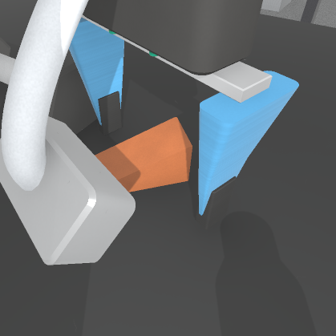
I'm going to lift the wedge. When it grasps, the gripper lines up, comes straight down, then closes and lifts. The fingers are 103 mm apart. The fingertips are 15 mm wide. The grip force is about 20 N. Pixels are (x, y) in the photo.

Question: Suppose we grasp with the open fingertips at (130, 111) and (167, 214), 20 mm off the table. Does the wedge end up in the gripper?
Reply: Yes
